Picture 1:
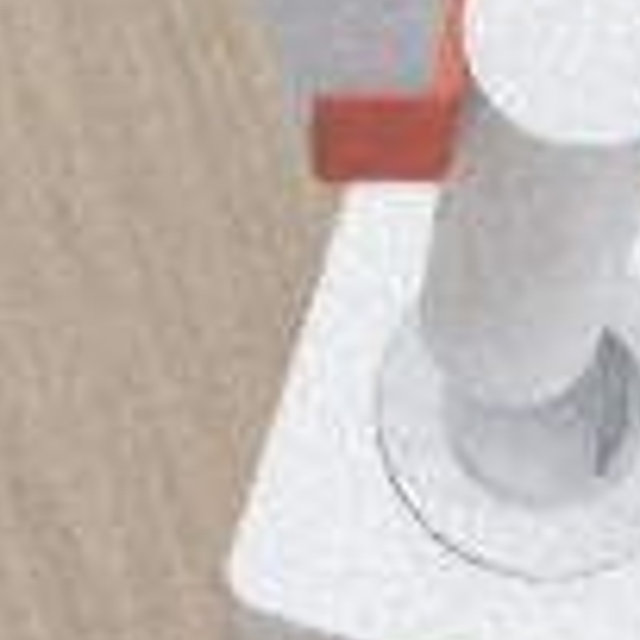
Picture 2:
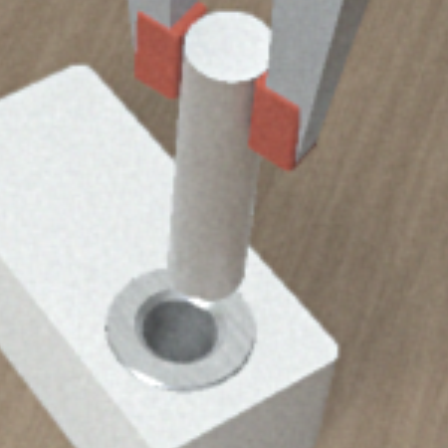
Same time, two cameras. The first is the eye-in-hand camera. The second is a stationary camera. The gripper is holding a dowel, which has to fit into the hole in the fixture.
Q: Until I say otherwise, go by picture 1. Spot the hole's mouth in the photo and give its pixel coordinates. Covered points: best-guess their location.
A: x=544, y=407
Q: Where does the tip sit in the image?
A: x=509, y=317
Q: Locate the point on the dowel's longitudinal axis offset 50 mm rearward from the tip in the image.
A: x=569, y=92
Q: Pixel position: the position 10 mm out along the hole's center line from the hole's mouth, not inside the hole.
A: x=557, y=385
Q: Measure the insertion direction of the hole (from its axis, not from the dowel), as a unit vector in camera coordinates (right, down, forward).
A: [-0.02, 0.27, 0.96]
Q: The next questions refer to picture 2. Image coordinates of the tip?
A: x=205, y=268
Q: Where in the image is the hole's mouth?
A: x=180, y=325
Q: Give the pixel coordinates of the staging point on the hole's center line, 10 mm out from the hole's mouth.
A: x=184, y=294
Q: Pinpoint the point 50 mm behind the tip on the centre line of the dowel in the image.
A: x=225, y=89
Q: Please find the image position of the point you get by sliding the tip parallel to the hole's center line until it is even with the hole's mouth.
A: x=194, y=348
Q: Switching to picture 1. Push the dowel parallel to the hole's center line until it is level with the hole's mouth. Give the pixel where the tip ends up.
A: x=482, y=377
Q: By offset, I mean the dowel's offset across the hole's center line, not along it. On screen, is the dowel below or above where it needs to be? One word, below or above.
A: above
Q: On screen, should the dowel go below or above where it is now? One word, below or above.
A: below
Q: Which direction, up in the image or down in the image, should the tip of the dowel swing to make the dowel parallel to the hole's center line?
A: Up
